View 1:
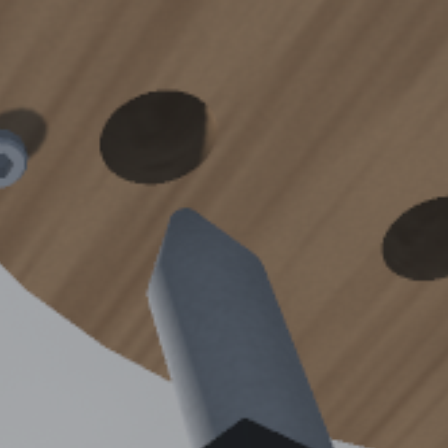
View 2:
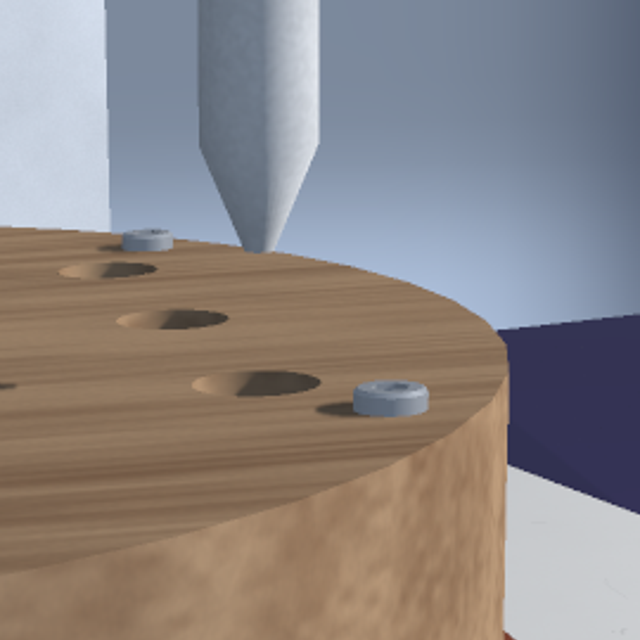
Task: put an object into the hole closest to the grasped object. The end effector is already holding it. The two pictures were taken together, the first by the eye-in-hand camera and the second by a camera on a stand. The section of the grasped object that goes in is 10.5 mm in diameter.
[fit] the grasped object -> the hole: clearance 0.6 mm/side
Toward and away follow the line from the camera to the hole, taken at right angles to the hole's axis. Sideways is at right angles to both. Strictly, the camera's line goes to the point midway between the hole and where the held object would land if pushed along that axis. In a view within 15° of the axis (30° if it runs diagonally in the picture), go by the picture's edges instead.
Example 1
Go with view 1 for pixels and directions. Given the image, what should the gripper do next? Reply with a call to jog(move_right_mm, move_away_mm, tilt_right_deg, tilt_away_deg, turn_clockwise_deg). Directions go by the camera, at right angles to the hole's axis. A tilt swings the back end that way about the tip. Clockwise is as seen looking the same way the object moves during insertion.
jog(0.2, -0.3, 0, 0, 0)
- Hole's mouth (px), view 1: (158, 138)
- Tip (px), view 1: (183, 218)
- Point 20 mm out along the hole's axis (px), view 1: (205, 272)
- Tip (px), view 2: (259, 250)
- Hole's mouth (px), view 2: (256, 383)
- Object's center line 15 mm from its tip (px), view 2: (258, 81)
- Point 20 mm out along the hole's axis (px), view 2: (254, 162)
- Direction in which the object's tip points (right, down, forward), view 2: [0.04, 0.96, 0.28]
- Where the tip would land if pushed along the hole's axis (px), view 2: (260, 382)
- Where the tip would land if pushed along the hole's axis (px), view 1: (156, 141)
